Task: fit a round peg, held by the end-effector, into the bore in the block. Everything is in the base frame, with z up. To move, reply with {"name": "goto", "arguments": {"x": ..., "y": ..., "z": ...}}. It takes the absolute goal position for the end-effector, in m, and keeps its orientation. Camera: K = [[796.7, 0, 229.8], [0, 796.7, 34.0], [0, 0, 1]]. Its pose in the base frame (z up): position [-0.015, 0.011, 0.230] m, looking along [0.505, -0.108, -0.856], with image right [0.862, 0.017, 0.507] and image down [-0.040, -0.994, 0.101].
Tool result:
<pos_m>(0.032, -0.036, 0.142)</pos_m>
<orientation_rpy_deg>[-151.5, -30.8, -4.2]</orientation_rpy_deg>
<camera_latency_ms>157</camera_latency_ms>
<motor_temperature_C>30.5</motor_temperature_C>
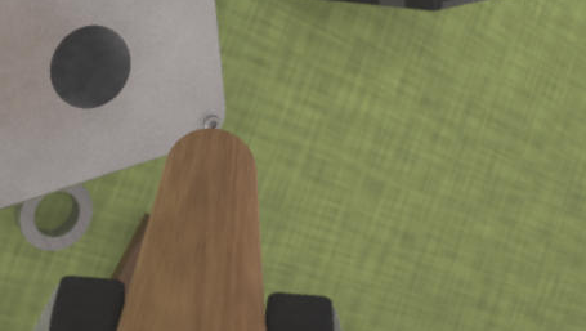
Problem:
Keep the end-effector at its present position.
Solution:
{"name": "goto", "arguments": {"x": 0.032, "y": -0.036, "z": 0.142}}
